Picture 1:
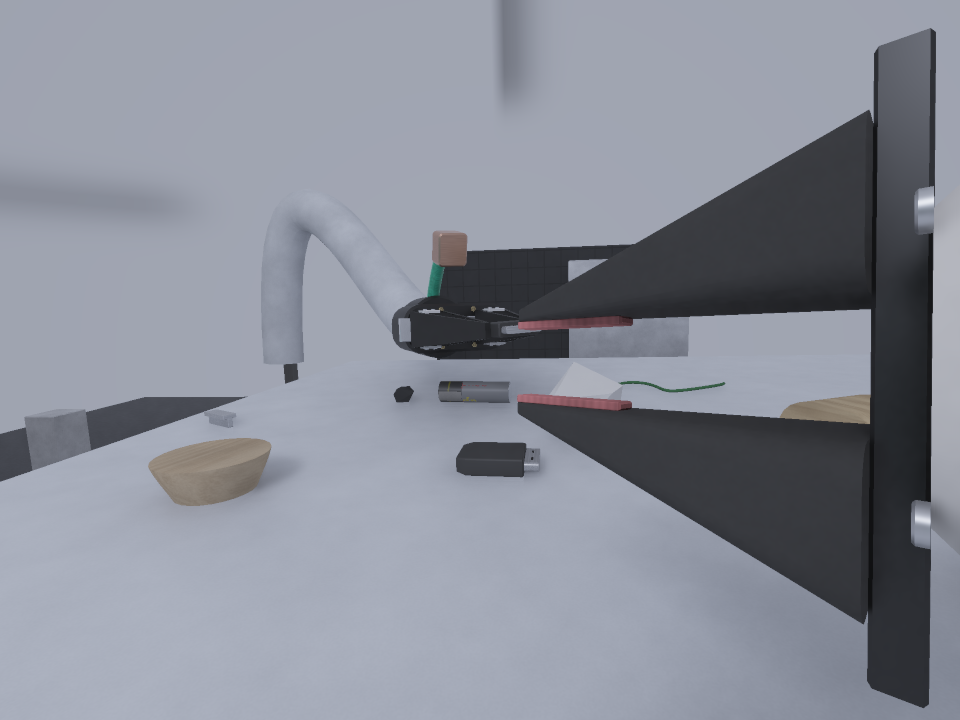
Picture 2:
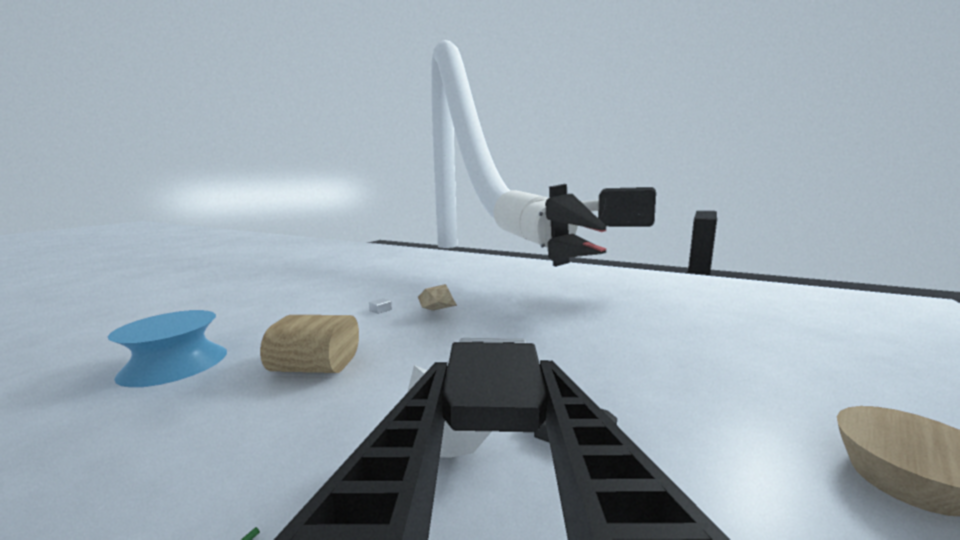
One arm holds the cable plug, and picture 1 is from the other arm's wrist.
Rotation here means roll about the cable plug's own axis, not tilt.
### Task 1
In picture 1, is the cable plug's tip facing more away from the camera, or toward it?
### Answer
toward
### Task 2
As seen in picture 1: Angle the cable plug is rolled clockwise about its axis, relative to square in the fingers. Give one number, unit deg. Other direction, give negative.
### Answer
-2
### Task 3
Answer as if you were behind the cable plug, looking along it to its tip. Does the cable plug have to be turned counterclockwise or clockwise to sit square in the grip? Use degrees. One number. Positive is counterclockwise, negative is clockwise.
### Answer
2
